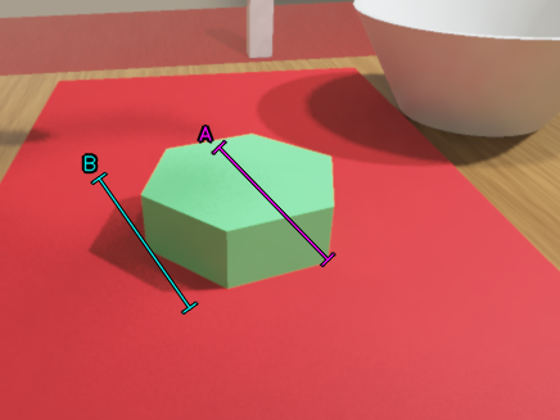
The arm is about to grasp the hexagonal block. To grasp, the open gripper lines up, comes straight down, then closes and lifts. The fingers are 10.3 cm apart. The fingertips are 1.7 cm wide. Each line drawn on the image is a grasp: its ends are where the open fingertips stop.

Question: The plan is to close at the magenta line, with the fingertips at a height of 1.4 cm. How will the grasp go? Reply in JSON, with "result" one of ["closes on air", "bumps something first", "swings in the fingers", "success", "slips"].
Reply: {"result": "success"}
